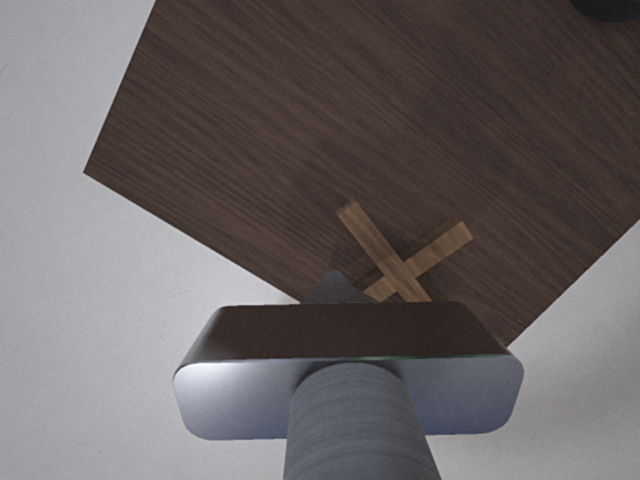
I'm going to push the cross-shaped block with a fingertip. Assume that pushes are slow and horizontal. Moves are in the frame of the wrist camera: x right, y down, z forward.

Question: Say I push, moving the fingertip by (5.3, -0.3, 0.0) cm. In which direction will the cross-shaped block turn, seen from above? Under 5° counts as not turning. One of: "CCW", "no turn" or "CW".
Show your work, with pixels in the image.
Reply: The push goes from (332, 274) to (407, 270).
In the image, it goes mostly right.
The center of mass is at (397, 273).
The push's line passes through the center of mass.
Pushing right, through the center of mass, slides it with almost no turn.
Answer: no turn
